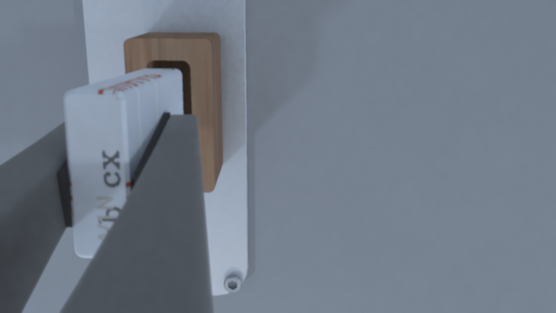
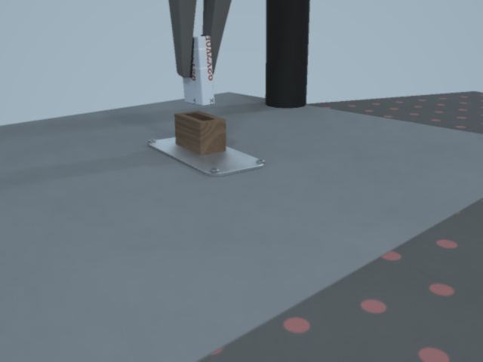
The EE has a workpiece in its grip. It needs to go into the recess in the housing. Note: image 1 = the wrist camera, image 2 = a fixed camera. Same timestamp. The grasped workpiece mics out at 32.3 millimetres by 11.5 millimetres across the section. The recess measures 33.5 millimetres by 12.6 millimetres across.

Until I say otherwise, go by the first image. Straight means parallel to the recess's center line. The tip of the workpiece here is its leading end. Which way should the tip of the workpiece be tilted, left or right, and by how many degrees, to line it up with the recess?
Left, 1.8 degrees
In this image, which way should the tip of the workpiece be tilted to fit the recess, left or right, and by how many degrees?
Left, 1.8 degrees
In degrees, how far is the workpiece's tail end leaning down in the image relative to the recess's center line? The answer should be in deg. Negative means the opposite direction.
-2.9
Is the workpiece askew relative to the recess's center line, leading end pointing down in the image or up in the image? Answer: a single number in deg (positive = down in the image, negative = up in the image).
+2.9
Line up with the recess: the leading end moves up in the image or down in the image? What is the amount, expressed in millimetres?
0.4 mm up
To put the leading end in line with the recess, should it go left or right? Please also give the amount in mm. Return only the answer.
0.0 mm
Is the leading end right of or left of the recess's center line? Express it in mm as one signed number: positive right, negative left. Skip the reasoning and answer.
0.0
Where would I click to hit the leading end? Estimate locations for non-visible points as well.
(163, 128)
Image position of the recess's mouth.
(170, 118)
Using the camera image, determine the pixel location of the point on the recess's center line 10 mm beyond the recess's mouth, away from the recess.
(164, 125)
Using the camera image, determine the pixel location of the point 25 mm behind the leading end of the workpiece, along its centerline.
(139, 146)
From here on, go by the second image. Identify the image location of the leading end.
(199, 103)
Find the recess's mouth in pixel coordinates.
(199, 116)
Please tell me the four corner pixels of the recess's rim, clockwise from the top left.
(183, 114), (196, 112), (216, 119), (203, 120)
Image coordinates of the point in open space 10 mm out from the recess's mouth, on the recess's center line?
(199, 104)
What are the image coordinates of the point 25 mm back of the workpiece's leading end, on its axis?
(197, 72)
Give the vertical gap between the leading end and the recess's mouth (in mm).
11.2
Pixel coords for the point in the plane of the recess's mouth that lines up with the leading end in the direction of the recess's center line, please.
(199, 116)
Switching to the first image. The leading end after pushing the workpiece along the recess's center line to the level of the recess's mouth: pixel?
(170, 119)
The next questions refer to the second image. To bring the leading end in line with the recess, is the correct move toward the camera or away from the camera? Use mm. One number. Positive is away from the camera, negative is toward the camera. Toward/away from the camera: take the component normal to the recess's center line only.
+0.3
